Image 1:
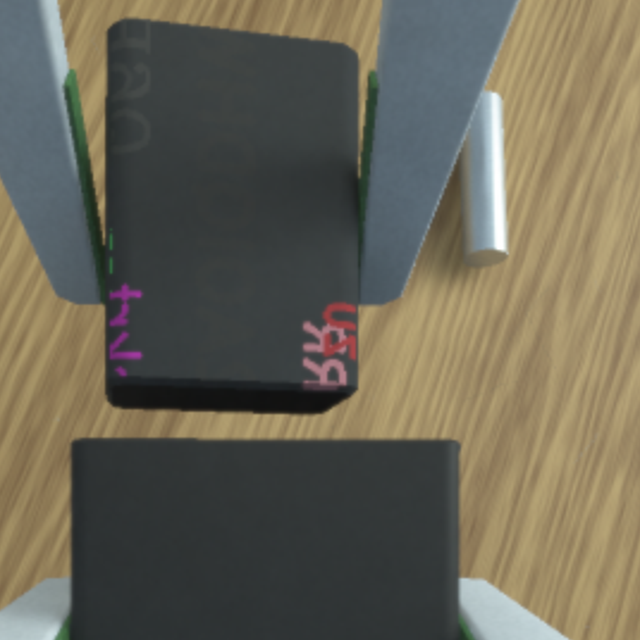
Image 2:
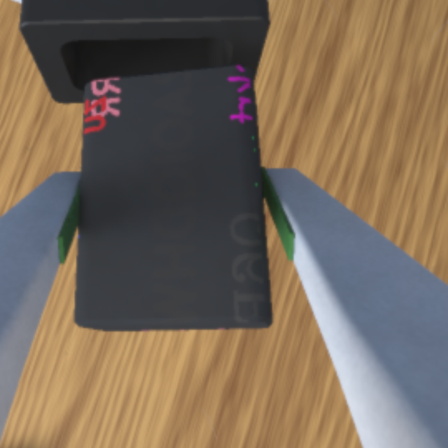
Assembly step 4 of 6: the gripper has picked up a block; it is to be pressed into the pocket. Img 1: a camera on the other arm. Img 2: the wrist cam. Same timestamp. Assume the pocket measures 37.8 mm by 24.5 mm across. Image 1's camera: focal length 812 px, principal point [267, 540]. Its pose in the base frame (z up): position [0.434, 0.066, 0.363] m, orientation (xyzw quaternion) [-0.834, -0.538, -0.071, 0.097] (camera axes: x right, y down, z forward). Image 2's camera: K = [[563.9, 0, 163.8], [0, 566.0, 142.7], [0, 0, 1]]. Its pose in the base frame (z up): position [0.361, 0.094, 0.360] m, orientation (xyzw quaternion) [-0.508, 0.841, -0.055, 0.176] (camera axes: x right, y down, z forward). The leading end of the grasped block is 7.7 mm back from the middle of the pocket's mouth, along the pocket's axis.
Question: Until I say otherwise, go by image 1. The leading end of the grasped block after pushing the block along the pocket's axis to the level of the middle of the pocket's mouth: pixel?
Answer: [227, 452]
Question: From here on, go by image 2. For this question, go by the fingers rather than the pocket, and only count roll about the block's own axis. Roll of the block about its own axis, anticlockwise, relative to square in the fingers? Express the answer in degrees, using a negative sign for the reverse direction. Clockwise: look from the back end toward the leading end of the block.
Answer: 10
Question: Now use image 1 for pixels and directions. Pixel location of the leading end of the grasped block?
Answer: [227, 401]
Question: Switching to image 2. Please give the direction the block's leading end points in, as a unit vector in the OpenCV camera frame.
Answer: [-0.01, -0.93, 0.36]
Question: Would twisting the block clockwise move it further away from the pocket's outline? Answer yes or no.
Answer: No
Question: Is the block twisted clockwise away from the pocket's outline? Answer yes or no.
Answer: No
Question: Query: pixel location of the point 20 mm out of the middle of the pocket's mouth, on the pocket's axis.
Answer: [148, 148]
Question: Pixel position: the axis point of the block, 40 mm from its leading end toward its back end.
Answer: [176, 276]
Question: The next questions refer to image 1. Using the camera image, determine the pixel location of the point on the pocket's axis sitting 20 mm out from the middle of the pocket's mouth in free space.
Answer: [265, 323]
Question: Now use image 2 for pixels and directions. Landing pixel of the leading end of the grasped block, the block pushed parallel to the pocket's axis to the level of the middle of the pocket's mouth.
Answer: [172, 62]
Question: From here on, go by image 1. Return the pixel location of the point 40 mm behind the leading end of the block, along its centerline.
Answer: [228, 135]
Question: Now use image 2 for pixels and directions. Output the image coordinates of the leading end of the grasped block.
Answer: [173, 93]
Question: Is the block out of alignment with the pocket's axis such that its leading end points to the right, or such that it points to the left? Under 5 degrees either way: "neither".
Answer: neither
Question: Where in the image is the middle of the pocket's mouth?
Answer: [148, 67]
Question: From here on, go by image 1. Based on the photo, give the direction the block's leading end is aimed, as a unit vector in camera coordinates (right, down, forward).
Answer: [0.00, 1.00, 0.00]
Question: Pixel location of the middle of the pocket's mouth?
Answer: [265, 454]
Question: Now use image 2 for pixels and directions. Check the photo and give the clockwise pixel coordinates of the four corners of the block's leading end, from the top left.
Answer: [85, 80], [247, 62], [253, 105], [113, 118]
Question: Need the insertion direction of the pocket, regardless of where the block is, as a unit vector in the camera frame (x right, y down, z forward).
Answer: [-0.01, -0.93, 0.36]
